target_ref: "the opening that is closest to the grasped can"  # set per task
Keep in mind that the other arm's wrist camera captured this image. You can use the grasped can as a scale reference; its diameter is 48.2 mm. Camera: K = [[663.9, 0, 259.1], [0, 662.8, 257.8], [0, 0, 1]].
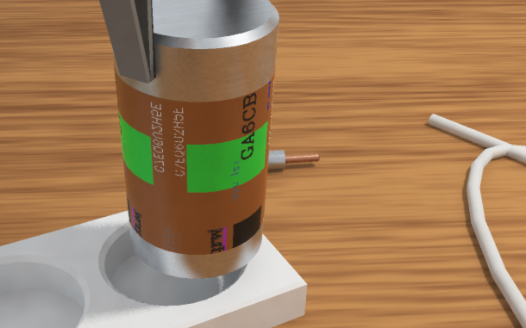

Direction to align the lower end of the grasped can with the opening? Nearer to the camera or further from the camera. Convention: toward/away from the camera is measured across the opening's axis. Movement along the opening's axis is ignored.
further

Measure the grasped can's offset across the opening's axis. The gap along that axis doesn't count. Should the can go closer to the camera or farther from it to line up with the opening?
Farther

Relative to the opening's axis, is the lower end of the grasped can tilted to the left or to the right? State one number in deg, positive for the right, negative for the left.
-1.8

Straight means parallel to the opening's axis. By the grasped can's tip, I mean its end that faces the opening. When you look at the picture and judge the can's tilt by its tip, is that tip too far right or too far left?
The tip is too far left.

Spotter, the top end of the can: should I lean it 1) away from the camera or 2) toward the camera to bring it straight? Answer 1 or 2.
1

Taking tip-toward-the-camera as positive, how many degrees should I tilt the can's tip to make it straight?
2.1 degrees
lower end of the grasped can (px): [197, 237]
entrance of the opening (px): [174, 253]
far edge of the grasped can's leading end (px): [194, 201]
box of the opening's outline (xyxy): [103, 213, 243, 301]
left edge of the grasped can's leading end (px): [136, 240]
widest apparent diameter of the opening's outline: 140 px
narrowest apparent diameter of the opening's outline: 88 px
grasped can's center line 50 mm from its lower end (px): [196, 118]
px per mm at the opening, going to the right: 2.7
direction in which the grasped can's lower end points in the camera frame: [-0.06, 0.74, 0.67]
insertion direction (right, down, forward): [-0.02, 0.77, 0.64]
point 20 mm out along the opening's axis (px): [170, 211]
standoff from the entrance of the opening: 8.8 mm
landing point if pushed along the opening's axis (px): [198, 256]
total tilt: 2.8°
